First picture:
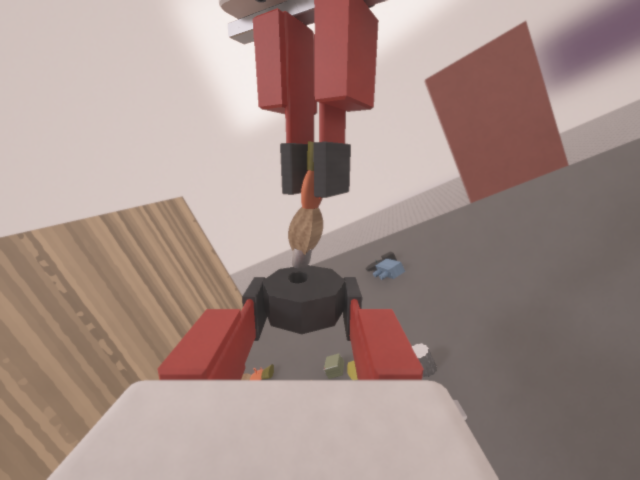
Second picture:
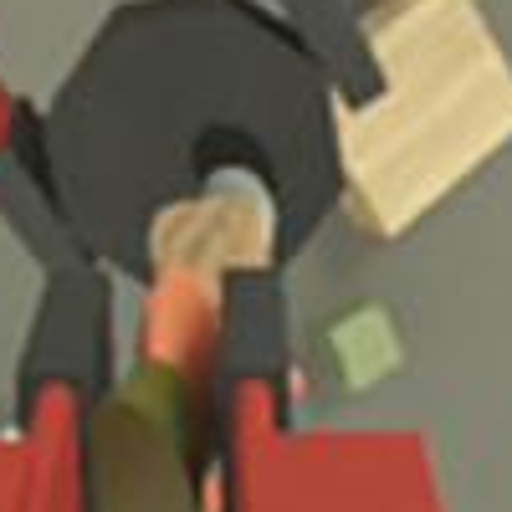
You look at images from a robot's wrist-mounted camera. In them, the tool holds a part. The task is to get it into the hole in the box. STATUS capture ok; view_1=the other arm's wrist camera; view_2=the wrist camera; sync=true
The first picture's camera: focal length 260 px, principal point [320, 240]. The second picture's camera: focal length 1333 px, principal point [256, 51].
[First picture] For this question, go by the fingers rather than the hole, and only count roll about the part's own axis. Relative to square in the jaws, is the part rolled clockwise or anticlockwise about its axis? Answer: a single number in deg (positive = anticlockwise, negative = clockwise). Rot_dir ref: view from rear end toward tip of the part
10
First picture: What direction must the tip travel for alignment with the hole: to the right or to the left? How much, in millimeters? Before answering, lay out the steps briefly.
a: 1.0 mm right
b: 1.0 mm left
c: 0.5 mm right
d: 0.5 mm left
Tip at [300, 264], hole at [298, 276]
Gap along the axis ≈ 5.5 mm
Pushed straight in, it lands at [300, 274]
Its miss has a component of 1.9 px to the right
Scale that way ≈ 1.93 px/mm
Offset = 1.9 / 1.93 = 1.0 mm
Answer: b
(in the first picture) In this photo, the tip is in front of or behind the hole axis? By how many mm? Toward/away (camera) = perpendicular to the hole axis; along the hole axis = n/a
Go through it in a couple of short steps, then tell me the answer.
The first picture: tip at [300, 264], hole at [298, 276]
The second picture: tip at [240, 205], hole at [232, 170]
Let g be the gap along the axis, d the offset away from the first picture's camera, and s the offset to the right in the first picture
s ≈ 1.0 mm
In the first picture it looks 6.2 mm out along the axis: 0.91 g + 0.42 d = 6.2
In the second picture it looks 4.6 mm out along the axis: 0.33 g + 0.76 d + 0.56 s = 4.6
Solving: g = 5.5 mm, d = 2.9 mm
Answer: 2.9 mm behind
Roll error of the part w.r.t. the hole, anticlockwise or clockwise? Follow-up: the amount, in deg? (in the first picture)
22° clockwise
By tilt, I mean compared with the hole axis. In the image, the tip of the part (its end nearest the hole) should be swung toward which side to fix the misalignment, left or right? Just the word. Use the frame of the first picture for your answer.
right
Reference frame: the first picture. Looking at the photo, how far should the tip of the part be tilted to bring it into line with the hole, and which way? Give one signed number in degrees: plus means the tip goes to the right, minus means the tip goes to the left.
11°
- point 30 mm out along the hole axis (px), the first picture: [296, 219]
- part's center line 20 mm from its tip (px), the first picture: [306, 227]
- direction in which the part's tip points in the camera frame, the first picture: [-0.19, 0.94, 0.28]
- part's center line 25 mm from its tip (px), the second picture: [207, 305]
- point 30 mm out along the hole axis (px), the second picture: [233, 259]
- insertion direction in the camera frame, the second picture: [-0.02, -0.25, 0.97]
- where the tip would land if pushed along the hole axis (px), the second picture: [239, 190]
